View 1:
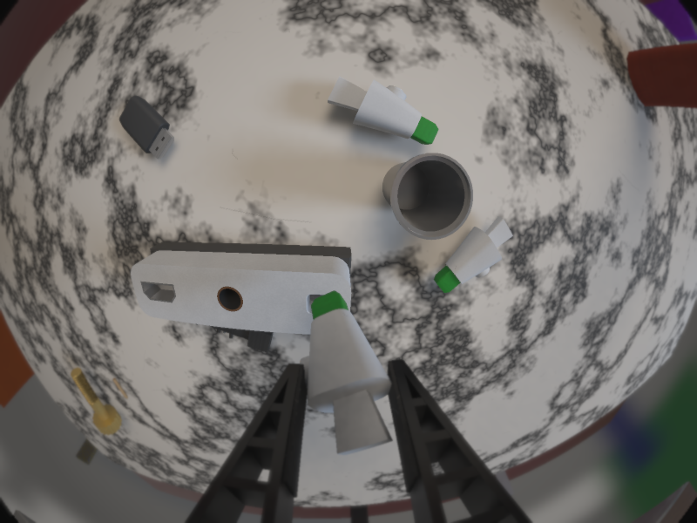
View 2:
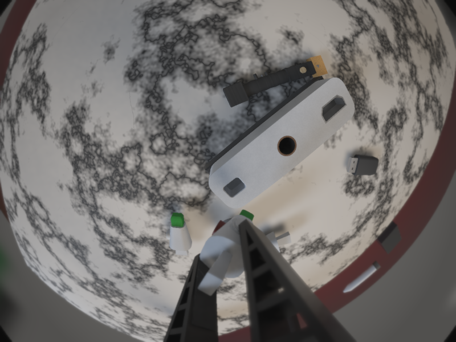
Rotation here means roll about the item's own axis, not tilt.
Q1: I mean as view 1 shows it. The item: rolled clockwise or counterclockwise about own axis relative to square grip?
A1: Counterclockwise
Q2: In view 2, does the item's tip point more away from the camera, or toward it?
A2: Away
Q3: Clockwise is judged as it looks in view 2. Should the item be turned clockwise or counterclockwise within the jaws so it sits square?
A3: Clockwise
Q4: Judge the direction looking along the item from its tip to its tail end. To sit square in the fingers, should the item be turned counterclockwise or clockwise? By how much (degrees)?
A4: Counterclockwise, 21°
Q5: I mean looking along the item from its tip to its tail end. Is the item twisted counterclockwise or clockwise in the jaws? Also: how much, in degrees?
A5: Clockwise, 21°
